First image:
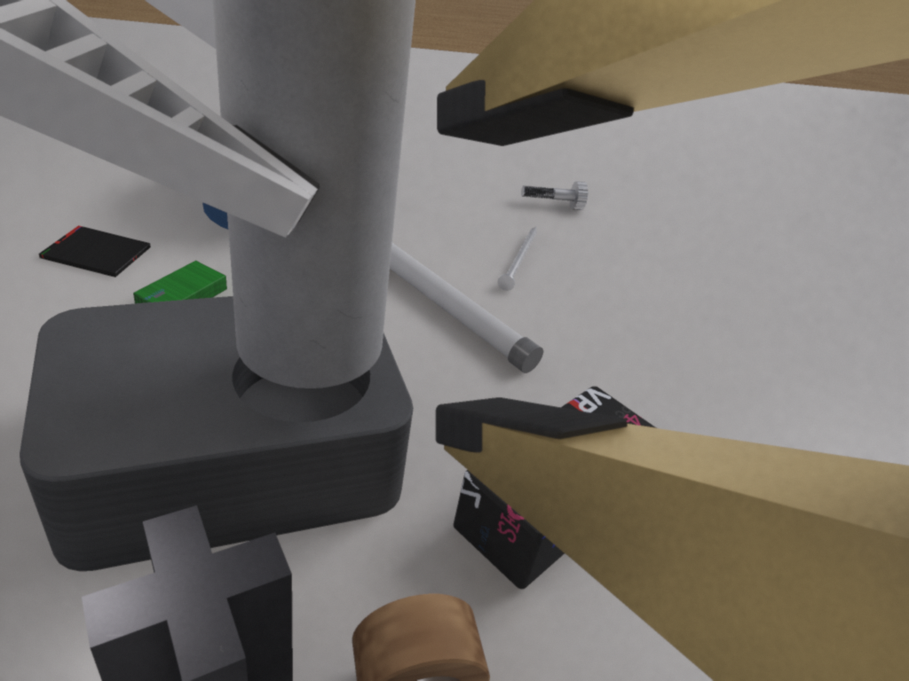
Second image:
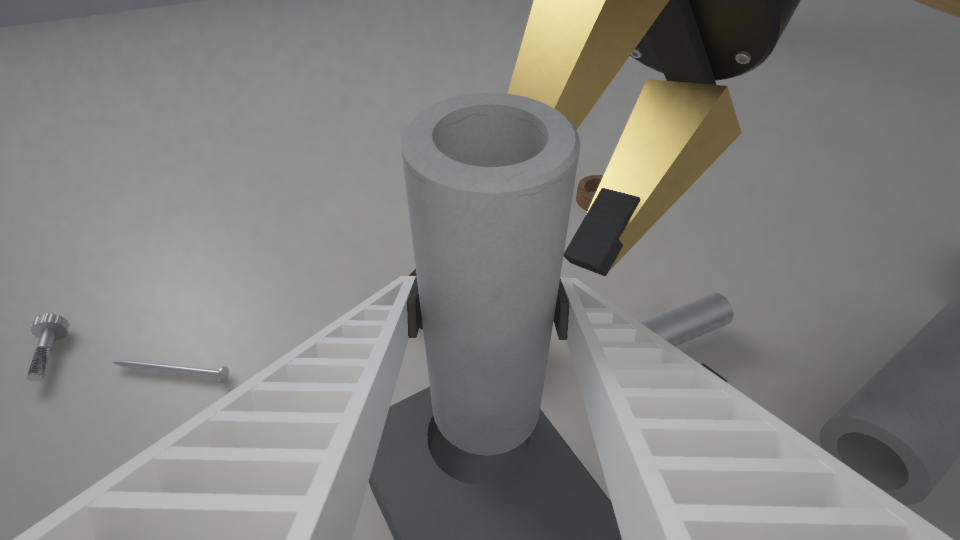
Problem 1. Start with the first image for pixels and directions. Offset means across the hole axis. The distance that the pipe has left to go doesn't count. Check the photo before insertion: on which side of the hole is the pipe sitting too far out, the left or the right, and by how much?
The right, 1.9 mm
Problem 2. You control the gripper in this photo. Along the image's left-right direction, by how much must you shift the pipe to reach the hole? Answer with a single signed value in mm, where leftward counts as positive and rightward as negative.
+1.9 mm
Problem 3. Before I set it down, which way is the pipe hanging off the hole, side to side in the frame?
Right
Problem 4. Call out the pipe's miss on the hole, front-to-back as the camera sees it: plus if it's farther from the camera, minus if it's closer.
-3.4 mm
